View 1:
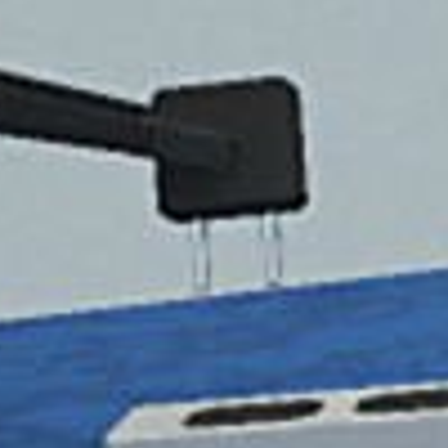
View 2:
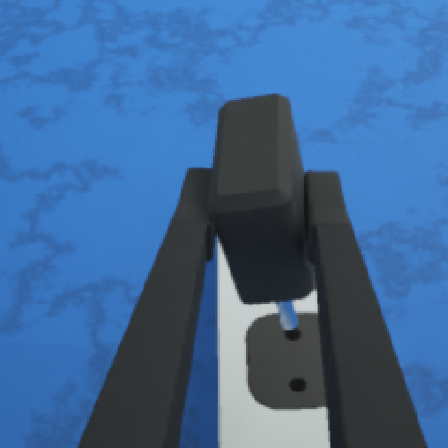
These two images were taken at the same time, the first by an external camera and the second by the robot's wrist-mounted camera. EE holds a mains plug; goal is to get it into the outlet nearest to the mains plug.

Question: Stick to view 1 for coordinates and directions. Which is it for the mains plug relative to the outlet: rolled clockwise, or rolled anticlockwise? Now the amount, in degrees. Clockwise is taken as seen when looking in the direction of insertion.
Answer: clockwise, 4°

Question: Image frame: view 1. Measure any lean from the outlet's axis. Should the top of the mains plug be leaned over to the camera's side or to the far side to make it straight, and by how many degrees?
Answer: To the camera's side, 12 degrees.

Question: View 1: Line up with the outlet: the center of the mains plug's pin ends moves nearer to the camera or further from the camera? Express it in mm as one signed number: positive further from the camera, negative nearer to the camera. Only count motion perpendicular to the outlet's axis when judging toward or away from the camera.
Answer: -3.5

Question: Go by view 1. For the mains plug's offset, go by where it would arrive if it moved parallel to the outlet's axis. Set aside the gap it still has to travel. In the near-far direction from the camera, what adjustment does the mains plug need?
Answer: Move it nearer the camera.

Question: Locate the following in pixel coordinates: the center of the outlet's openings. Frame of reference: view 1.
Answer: (253, 413)

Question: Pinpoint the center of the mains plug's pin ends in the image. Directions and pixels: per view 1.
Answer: (238, 288)

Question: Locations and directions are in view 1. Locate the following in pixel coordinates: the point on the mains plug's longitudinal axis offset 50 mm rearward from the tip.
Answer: (225, 97)

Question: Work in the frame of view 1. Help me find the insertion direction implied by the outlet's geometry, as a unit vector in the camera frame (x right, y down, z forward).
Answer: [0.10, 0.99, 0.07]

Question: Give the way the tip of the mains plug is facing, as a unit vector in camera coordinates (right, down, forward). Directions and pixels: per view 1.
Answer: [0.08, 0.99, -0.14]

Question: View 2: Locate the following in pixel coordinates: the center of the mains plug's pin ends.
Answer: (289, 295)

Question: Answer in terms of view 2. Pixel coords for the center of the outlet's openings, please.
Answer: (295, 358)

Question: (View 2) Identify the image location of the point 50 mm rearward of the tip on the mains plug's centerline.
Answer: (252, 152)

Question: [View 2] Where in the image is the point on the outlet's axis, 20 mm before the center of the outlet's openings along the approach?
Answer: (299, 318)

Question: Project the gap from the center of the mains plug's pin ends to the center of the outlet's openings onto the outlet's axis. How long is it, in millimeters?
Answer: 32.1 mm

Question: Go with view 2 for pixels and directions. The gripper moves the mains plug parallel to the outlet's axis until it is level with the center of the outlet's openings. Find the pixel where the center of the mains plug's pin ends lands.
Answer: (284, 362)

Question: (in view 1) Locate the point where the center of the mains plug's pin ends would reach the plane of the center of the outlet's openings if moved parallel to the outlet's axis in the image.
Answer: (251, 410)
